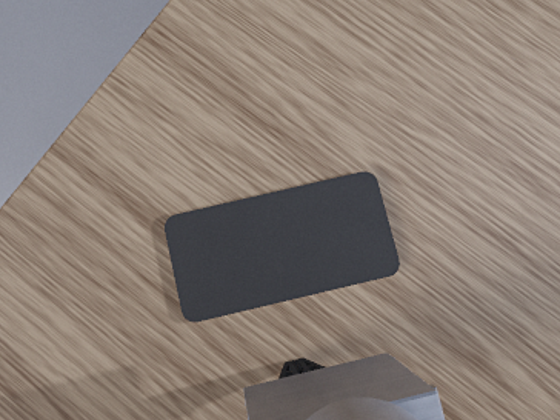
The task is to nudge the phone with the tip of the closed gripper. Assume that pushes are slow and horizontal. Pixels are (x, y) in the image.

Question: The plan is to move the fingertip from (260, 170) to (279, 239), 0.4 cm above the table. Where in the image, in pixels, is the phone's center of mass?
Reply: (280, 244)

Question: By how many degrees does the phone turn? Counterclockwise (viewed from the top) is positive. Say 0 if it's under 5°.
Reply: 0
